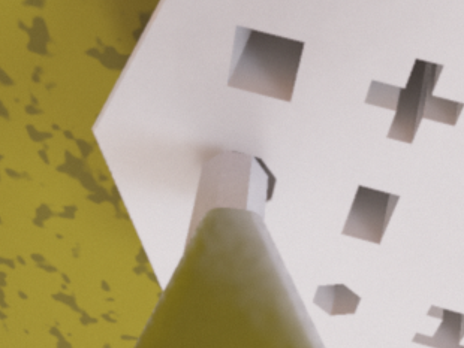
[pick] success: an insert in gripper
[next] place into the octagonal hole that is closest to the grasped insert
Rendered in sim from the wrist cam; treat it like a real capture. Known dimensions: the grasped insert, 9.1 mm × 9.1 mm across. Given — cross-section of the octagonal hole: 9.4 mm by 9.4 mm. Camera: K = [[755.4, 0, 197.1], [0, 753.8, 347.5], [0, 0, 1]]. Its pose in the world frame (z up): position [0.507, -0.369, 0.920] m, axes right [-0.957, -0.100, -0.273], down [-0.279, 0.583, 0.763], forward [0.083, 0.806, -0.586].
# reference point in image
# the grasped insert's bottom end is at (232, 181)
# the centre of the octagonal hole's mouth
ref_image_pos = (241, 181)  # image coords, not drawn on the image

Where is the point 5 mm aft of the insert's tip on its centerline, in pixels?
(230, 198)
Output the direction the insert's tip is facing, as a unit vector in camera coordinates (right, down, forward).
[0.11, -0.63, 0.77]
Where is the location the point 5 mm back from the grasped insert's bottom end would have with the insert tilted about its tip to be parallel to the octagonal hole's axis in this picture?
(223, 204)
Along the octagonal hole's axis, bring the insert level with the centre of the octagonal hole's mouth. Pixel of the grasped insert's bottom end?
(235, 175)
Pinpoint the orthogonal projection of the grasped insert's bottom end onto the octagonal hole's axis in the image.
(239, 187)
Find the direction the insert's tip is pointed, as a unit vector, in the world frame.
[0.14, 0.24, -0.96]
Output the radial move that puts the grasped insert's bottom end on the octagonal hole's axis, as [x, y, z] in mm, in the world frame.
[-1.1, 0.7, 0.0]
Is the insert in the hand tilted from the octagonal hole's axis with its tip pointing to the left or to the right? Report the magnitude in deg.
left, 6°
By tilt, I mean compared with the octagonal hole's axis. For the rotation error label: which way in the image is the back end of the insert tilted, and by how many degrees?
Right, 6°
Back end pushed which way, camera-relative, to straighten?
Away from the camera.
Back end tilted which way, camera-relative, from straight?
Toward the camera.
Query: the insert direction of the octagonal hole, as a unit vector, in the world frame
[0.00, 0.00, -1.00]
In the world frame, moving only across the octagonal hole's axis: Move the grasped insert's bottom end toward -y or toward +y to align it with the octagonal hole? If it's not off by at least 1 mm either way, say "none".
none
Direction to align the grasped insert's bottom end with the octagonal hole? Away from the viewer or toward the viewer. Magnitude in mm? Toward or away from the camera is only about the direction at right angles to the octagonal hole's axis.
away, 0.6 mm
